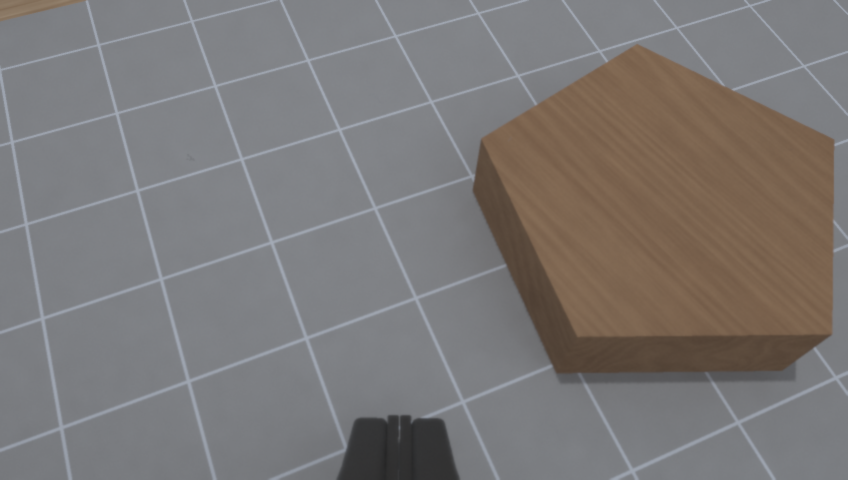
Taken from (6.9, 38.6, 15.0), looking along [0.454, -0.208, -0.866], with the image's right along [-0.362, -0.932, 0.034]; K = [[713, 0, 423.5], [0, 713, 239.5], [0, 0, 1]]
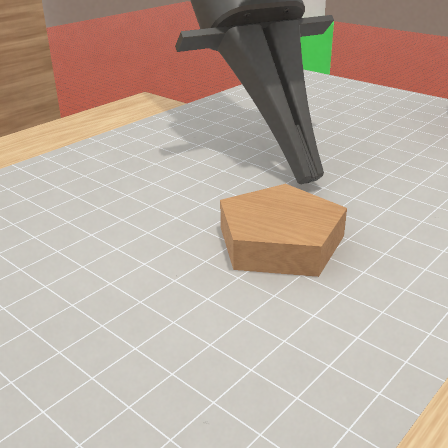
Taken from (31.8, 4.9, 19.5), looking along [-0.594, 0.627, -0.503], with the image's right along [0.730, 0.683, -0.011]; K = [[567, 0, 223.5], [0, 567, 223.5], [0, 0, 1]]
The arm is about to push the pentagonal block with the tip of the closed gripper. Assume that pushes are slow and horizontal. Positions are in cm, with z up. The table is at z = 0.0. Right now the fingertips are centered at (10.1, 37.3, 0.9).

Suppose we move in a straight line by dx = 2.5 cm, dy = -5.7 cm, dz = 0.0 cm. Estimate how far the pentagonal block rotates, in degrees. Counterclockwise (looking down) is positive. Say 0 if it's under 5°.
0
